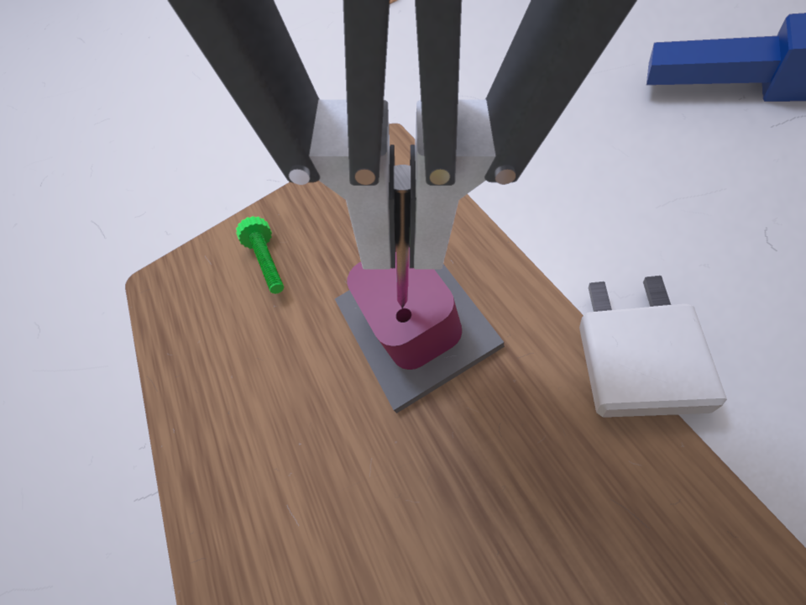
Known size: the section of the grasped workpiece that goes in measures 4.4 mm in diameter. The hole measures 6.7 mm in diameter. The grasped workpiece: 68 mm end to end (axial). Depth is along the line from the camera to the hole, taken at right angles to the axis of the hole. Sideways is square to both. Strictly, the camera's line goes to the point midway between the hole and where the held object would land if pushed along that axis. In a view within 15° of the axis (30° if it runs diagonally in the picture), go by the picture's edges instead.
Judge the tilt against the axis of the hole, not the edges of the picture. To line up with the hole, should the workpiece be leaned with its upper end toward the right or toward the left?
Its upper end should be leaned toward the left.
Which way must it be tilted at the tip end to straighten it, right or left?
right
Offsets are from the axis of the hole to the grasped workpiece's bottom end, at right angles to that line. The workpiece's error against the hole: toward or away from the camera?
Away
